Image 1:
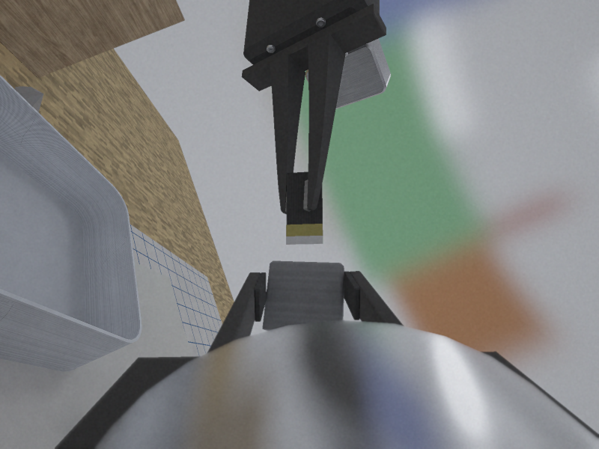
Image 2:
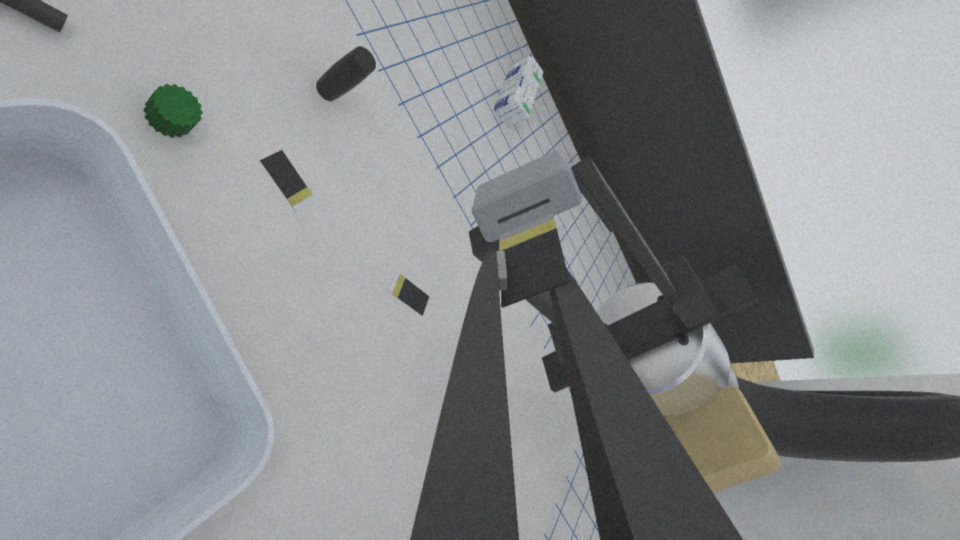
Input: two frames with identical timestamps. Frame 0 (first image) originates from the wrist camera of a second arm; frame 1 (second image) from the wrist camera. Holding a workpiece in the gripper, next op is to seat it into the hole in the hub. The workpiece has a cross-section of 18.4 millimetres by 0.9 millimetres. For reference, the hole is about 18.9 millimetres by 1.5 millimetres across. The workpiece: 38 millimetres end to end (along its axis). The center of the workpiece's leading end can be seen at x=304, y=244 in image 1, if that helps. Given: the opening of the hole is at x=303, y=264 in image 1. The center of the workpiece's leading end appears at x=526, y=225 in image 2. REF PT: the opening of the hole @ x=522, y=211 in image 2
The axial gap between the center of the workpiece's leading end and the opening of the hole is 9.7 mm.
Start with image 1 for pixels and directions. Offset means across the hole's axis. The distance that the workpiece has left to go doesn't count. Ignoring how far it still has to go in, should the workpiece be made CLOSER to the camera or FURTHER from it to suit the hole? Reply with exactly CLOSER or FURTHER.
FURTHER
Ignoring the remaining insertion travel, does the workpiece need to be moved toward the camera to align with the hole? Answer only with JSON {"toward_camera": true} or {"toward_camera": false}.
{"toward_camera": false}
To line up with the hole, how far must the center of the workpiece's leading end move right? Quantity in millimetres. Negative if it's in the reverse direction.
0
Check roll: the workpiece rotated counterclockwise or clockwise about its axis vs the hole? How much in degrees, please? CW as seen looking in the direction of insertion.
counterclockwise, 0.8°
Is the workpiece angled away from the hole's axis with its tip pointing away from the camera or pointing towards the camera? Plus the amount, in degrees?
away, 8.6°
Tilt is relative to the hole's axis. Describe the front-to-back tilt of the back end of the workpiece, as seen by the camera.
Leaning toward the camera
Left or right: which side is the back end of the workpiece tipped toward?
Left
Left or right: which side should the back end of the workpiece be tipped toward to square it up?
Right
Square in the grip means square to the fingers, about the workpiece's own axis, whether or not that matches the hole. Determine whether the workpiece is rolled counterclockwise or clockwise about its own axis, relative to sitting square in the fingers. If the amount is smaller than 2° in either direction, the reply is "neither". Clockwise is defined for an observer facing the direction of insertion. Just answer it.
counterclockwise
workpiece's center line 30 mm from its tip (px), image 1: x=304, y=186
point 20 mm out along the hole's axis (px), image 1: x=306, y=226
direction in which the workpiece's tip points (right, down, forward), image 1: [-0.01, 0.97, -0.22]
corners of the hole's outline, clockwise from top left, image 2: x=496, y=221, x=548, y=198, x=550, y=202, x=498, y=224
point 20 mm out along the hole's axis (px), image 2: x=525, y=230
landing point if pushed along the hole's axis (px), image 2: x=525, y=216
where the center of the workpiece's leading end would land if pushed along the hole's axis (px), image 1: x=302, y=263
